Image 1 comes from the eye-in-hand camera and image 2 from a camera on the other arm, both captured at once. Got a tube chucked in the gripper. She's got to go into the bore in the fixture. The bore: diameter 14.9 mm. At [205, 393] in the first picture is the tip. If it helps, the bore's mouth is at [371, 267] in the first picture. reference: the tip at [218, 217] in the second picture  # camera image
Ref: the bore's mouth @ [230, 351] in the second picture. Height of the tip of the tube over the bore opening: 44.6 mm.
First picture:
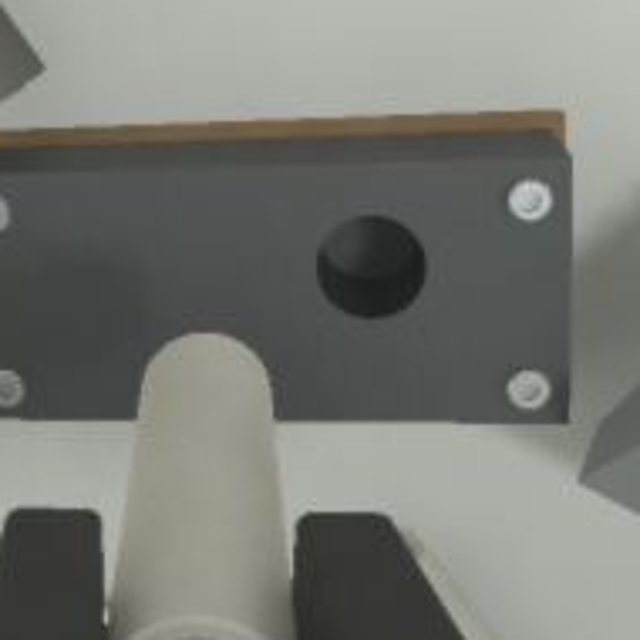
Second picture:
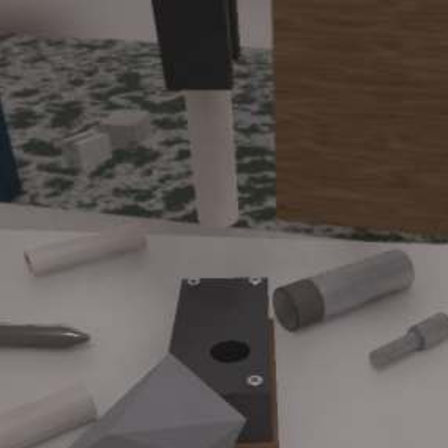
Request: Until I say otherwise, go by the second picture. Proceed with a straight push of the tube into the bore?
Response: No. Swing the tube's rear end 5° away from the camera, pivoting on its tip. Move the tube 0.6 mm right and 18.6 mm towards the camera. Then slide it straight in.
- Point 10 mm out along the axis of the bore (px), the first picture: [372, 287]
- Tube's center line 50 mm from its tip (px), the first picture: [201, 624]
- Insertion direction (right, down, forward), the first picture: [0.20, -0.23, 0.95]
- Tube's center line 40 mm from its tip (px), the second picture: [208, 103]
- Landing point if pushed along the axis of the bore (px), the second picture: [226, 325]
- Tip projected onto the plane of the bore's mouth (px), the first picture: [236, 283]
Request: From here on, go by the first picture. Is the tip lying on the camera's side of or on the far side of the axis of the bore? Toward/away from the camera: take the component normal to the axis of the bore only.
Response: Far side
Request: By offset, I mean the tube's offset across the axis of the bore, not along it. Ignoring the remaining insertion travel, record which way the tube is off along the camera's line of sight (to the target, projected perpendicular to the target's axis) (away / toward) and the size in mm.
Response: Away, 4.5 mm
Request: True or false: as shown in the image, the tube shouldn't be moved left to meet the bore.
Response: True
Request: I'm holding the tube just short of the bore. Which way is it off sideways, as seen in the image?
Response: Left.
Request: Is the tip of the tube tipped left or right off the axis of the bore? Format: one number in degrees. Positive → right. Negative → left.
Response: -5
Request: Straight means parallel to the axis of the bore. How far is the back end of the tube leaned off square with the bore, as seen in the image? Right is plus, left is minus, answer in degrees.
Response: 5°
